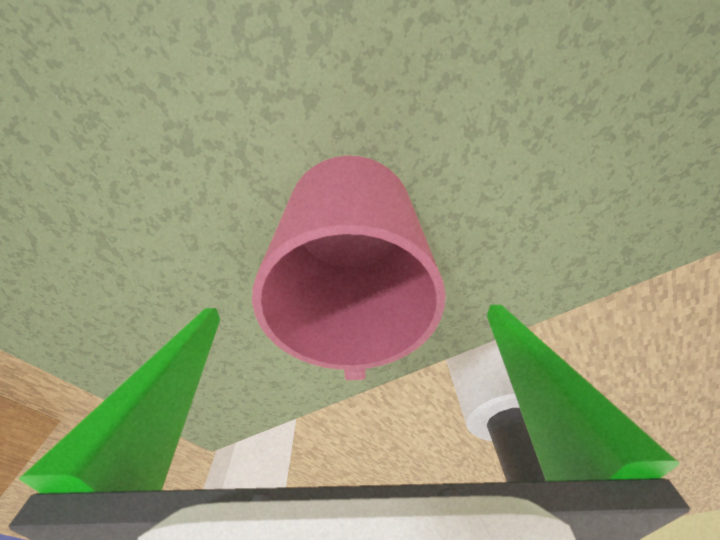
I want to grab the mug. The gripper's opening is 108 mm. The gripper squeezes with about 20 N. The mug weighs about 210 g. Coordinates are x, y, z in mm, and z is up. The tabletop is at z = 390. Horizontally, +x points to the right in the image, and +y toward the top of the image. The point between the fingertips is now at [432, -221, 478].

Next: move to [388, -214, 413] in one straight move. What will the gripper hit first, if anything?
The mug
